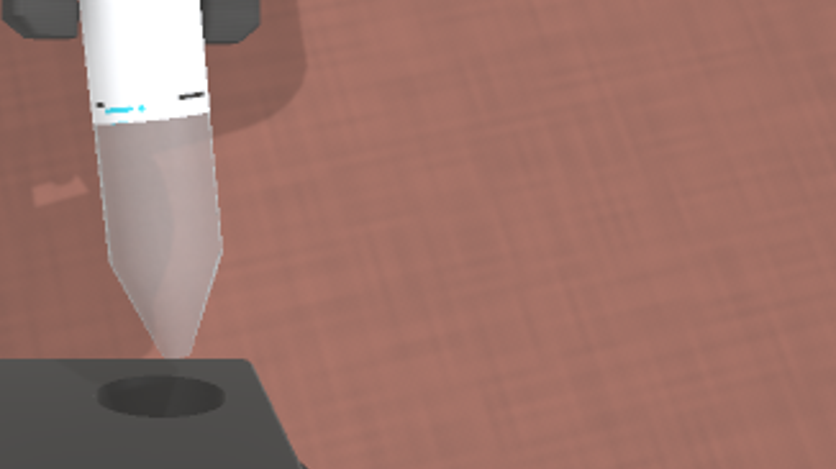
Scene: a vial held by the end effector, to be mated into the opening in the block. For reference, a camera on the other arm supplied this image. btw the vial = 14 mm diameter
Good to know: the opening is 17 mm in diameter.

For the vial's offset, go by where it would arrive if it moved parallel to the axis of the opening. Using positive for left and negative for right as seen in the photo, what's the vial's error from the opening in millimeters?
-1.9 mm

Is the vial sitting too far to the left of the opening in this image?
No

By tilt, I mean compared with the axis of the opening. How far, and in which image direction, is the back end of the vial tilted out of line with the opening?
6° to the left

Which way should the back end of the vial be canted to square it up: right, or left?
It should be canted right.

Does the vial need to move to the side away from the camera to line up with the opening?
Yes

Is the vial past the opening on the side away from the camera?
No
